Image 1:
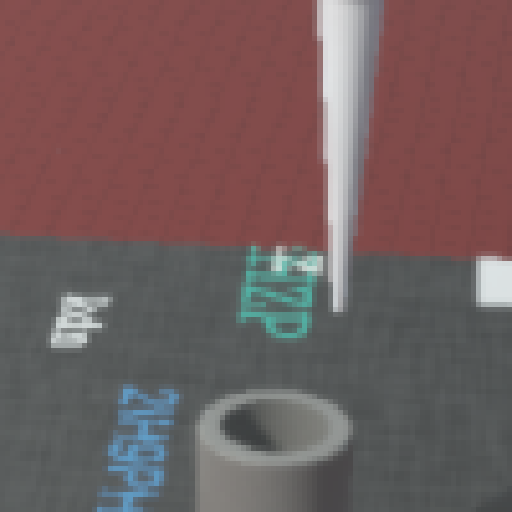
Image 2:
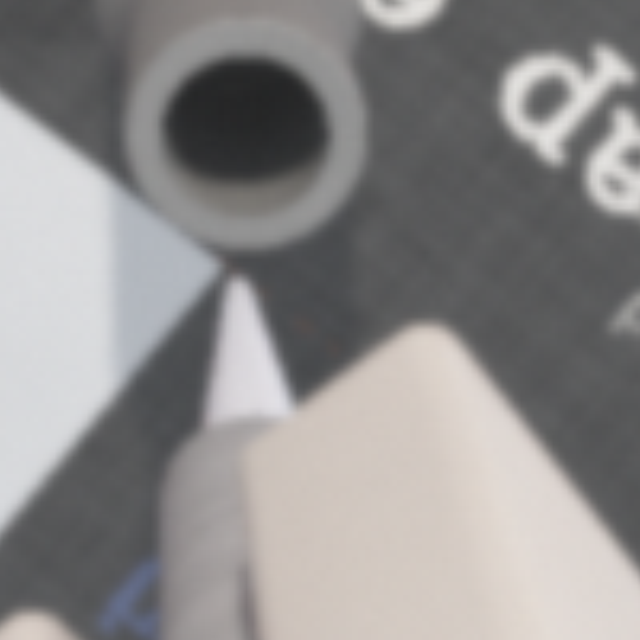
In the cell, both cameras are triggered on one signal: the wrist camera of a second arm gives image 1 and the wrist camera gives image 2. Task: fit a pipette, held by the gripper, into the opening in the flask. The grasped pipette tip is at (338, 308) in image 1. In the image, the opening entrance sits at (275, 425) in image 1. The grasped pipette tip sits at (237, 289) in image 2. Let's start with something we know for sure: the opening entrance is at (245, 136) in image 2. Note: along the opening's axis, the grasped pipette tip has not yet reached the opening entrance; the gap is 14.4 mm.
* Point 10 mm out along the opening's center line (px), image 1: (277, 353)
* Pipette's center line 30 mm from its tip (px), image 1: (348, 81)
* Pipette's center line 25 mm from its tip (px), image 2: (248, 401)
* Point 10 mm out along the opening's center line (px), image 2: (249, 168)
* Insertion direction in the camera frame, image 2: [0.03, -0.46, 0.89]
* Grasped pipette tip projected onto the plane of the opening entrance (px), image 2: (232, 235)
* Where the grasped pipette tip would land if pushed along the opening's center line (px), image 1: (334, 412)
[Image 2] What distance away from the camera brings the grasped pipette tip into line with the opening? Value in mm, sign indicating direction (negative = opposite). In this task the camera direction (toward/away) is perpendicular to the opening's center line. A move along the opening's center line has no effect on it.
-8.2
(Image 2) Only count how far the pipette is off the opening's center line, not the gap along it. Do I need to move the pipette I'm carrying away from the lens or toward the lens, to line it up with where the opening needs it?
I need to move it toward the lens.
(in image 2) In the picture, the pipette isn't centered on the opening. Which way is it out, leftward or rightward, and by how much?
Leftward, 1.9 mm
